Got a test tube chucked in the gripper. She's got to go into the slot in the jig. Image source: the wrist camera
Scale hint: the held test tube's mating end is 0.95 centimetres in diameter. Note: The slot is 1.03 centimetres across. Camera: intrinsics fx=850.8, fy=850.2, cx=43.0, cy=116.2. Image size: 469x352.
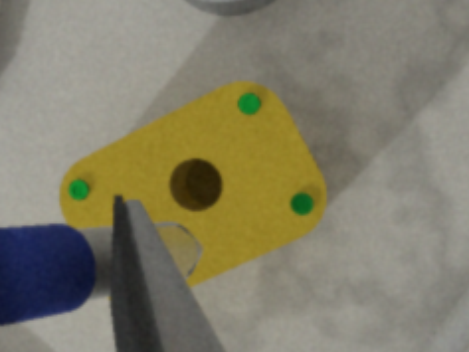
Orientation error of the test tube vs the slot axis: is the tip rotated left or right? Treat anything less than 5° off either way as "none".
right
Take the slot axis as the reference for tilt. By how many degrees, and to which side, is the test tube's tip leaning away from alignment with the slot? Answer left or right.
20 degrees, right
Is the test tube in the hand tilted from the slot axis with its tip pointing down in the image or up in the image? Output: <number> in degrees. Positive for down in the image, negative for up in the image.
1
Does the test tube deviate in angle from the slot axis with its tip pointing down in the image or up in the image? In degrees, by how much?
1° down
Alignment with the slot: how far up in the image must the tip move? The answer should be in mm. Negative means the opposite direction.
9.5
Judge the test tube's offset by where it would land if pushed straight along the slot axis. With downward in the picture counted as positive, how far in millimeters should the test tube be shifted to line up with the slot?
-9.5 mm
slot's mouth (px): [195, 184]
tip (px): [196, 248]
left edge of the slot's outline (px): [169, 184]
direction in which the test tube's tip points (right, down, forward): [0.62, 0.05, 0.78]
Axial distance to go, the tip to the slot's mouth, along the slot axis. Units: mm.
Can't tell exactly from nearly end-on: roughly 10 to 28 mm. A look from the side would settle it.
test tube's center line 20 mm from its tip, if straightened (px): [176, 263]
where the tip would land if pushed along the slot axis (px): [215, 235]
